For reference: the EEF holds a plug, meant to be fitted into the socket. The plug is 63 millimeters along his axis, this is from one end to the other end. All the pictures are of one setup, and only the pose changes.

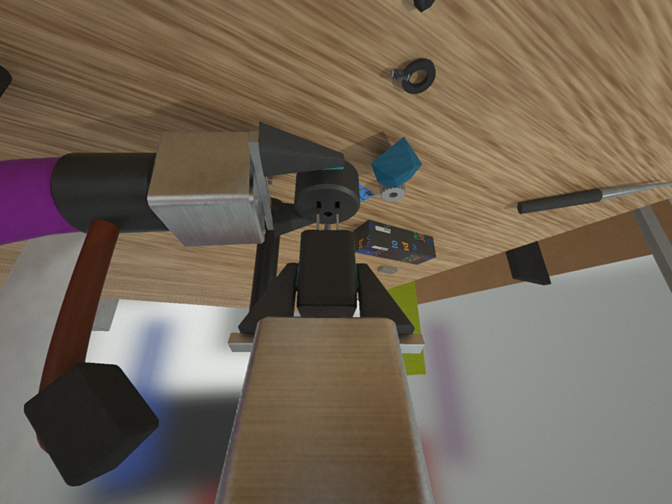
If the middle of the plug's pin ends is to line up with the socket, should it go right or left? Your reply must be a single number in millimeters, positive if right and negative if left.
0.0
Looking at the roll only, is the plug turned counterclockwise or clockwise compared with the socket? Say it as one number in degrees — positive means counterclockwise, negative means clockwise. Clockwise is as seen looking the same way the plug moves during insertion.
0
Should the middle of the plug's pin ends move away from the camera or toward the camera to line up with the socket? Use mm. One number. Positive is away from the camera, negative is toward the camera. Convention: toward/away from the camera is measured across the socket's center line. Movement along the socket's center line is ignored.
0.0
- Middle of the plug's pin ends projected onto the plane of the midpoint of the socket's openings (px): (327, 209)

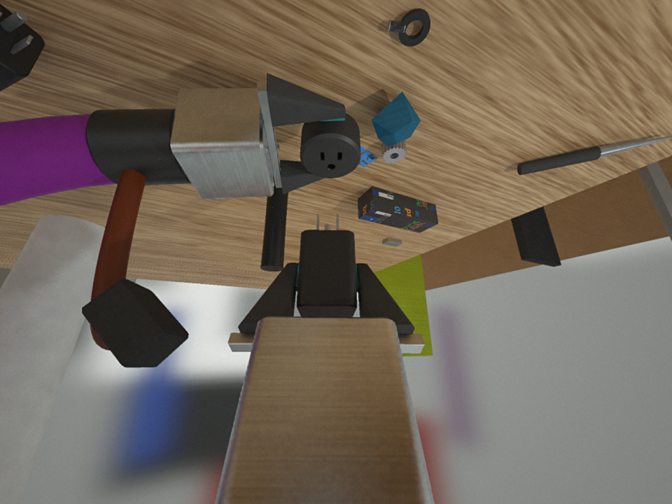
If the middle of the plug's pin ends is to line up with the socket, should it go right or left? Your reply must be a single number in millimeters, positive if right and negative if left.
2.1
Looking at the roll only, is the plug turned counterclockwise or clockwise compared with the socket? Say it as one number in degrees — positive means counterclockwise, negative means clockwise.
-2
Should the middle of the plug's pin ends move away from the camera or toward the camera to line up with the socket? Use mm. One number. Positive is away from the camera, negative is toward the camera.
-1.2
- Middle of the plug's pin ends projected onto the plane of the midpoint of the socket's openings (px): (328, 162)

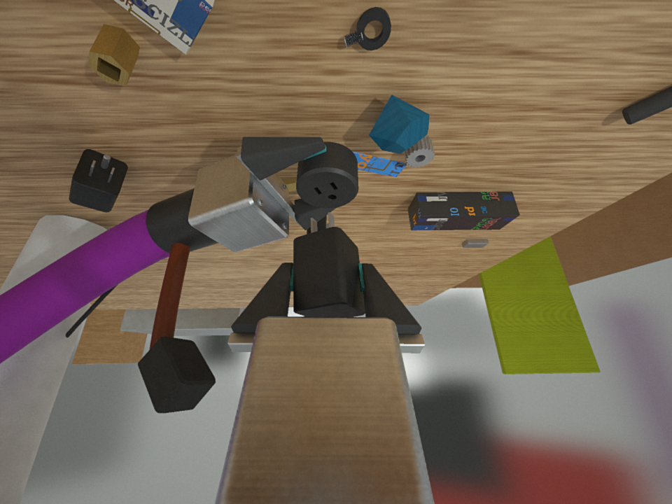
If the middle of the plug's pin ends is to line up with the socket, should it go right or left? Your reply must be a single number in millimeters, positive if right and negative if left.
1.6
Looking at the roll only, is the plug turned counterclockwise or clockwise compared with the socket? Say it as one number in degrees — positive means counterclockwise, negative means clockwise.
-1
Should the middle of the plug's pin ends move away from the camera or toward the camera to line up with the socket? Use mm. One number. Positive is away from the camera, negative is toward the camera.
2.7
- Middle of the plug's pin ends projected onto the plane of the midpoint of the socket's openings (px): (326, 190)
